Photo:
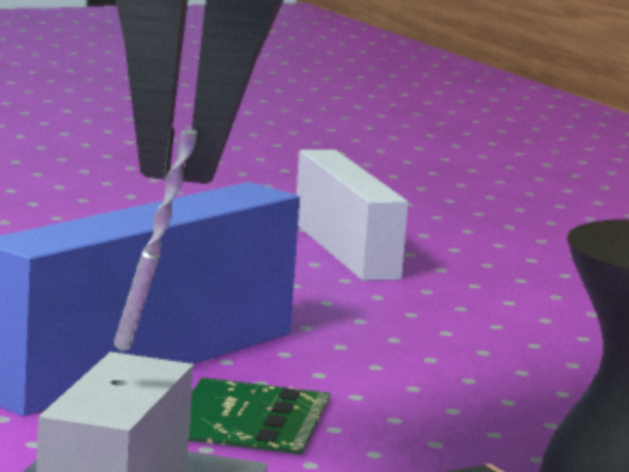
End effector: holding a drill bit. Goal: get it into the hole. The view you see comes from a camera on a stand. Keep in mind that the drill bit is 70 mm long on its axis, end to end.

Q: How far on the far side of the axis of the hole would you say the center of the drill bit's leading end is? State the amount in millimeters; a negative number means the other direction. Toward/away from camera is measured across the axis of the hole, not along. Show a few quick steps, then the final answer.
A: Leading end at x=121, y=346, hole at x=118, y=382
Gap along the axis ≈ 11.9 mm
Pushed straight in, it lands at x=119, y=386
Its miss has a component of 3.3 px to the near side
Scale that way ≈ 1.19 px/mm
Offset = 3.3 / 1.19 = 2.8 mm
Answer: -2.8
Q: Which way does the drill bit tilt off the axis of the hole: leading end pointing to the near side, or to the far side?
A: far side
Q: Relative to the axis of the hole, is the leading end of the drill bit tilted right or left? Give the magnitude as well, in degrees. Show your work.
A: Leading end at x=121, y=346
50 mm back along its center line: x=169, y=196
If it were straight, that would be at x=130, y=175
The difference has a component of 39.5 px right
At about 3.68 px/mm, that's 39.5 / 3.68 = 10.7 mm
Its upper end leans asin(10.7 / 50) = 12° that way, so its leading end points left
Answer: 12° left
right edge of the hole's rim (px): x=127, y=383
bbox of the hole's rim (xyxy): [109, 379, 127, 385]
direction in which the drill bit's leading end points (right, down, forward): [-0.33, 0.83, 0.44]
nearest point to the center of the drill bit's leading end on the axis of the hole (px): x=120, y=343
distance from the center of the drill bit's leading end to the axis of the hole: 2.8 mm
